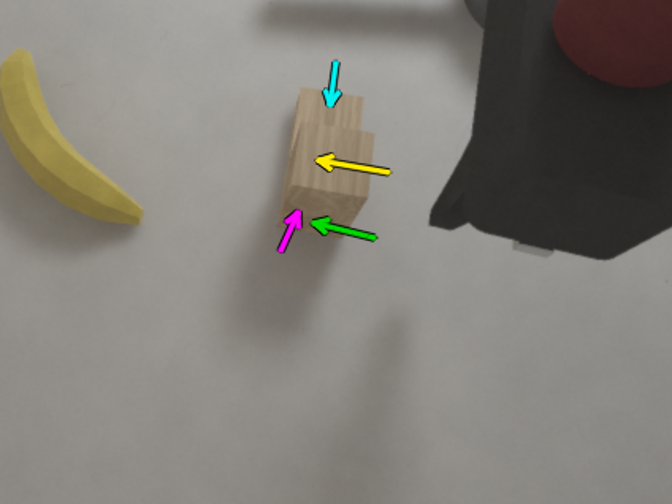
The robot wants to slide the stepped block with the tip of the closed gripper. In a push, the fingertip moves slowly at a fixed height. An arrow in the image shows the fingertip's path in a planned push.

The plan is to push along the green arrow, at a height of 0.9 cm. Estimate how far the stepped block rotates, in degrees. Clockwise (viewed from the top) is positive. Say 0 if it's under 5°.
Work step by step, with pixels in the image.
The push goes from [374, 237] to [314, 223].
In the image, it goes mostly left.
The center of mass is at [323, 168]. Projected to the push's height, it's at [318, 179].
The push's line passes below the center of mass.
Pushing left, below the center of mass, turns it clockwise.
Answer: 26
